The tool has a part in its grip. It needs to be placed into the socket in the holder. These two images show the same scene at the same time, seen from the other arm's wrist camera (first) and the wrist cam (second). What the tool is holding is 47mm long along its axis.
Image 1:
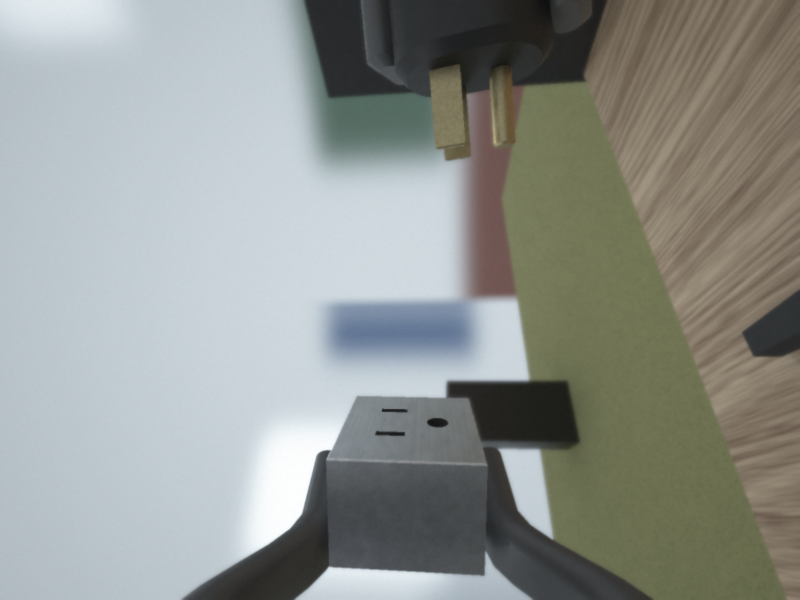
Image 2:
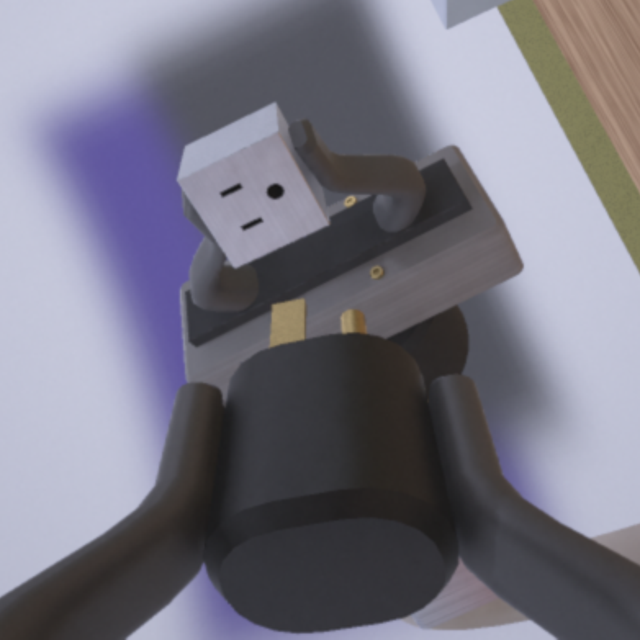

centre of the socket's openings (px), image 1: (413, 421)
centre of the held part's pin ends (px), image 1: (477, 150)
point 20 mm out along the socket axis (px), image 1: (413, 342)
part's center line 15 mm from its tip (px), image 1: (472, 79)
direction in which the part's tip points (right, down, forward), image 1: [0.10, 0.99, 0.12]
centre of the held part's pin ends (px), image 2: (323, 322)
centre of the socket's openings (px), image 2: (257, 200)
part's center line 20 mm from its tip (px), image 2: (326, 405)
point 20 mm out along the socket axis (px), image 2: (257, 236)
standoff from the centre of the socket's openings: 64 mm
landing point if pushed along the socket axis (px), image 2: (300, 177)
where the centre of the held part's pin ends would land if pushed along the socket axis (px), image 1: (472, 422)
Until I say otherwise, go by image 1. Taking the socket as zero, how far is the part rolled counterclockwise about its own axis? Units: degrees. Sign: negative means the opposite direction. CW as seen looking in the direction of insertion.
-11
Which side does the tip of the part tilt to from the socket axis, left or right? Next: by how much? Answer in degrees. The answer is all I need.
5° right
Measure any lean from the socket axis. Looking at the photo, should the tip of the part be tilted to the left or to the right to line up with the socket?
To the left.
